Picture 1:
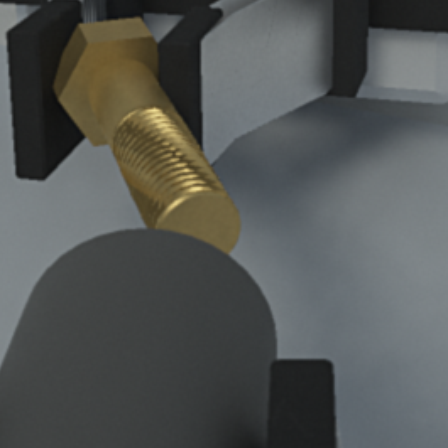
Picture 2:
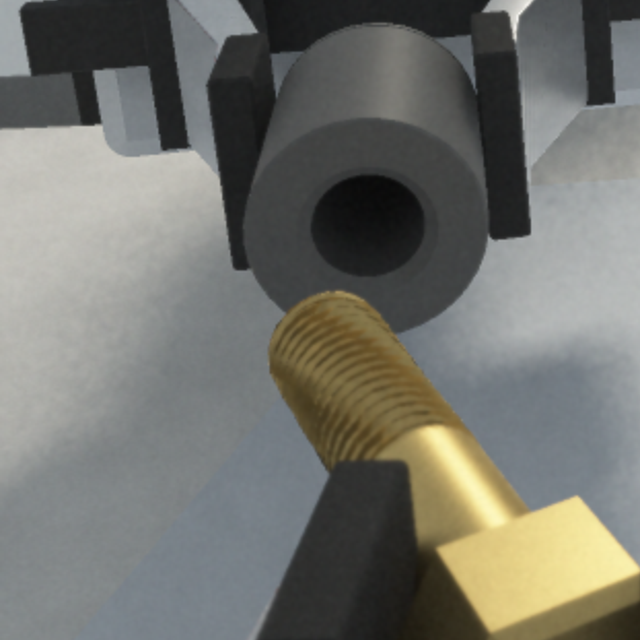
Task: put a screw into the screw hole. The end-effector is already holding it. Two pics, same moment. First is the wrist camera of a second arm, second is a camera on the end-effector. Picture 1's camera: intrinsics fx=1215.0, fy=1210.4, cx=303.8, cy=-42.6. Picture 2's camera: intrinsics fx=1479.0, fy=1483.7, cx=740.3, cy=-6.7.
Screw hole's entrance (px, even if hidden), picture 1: [149, 341]
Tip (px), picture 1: [199, 232]
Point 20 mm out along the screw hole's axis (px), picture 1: [168, 251]
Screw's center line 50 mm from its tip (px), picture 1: [124, 93]
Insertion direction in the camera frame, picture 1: [0.00, 0.27, -0.96]
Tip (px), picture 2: [324, 344]
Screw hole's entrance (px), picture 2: [368, 231]
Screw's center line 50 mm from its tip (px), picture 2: [514, 625]
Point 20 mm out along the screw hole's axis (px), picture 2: [361, 311]
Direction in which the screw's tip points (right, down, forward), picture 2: [-0.51, -0.22, 0.83]
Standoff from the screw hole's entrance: 25 mm
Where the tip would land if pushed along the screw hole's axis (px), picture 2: [338, 237]
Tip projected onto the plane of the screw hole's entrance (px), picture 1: [180, 344]
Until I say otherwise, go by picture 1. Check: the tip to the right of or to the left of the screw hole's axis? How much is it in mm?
Right, 3 mm
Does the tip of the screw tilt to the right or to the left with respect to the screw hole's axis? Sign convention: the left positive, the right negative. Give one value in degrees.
-19.1
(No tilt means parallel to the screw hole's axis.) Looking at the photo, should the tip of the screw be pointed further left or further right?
It should be pointed further left.
